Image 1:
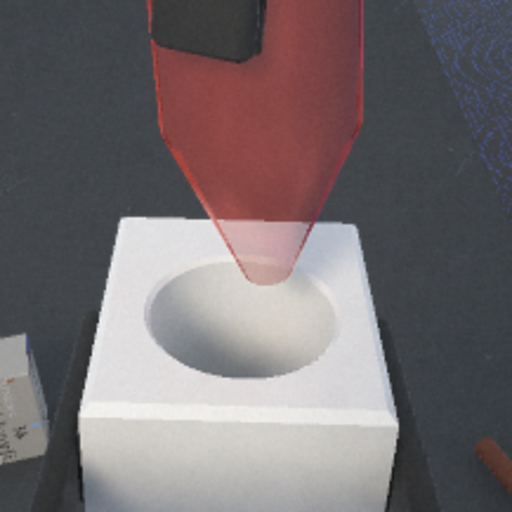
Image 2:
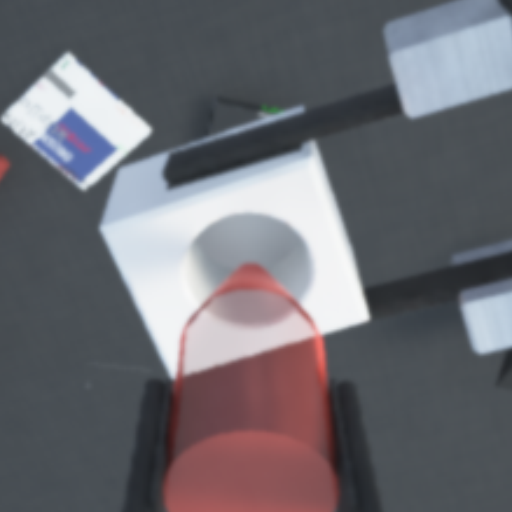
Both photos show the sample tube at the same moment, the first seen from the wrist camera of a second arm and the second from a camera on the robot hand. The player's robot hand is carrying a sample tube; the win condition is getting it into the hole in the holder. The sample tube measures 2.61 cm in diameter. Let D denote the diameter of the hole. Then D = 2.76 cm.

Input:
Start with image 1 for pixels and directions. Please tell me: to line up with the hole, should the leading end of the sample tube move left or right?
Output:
Left
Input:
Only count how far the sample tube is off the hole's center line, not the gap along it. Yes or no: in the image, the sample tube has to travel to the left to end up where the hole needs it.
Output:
Yes
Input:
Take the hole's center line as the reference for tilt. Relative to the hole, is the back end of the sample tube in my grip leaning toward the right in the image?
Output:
No
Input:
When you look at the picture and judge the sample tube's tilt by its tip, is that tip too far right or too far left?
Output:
The tip is too far right.
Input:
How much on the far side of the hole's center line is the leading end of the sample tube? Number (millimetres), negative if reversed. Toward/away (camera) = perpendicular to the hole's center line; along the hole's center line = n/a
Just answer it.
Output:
-1.4
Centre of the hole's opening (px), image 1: (242, 310)
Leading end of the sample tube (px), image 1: (267, 272)
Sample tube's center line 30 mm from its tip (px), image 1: (258, 73)
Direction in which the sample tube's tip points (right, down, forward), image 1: [0.06, 0.89, 0.45]
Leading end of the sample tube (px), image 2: (250, 275)
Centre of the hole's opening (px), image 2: (248, 271)
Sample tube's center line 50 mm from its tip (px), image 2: (250, 454)
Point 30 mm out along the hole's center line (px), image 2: (249, 349)
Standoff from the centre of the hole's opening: 8.1 mm
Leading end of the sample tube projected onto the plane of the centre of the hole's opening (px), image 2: (250, 257)
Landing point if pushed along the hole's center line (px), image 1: (264, 317)
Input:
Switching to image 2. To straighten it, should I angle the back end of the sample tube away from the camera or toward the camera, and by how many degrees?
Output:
Toward the camera, 6 degrees
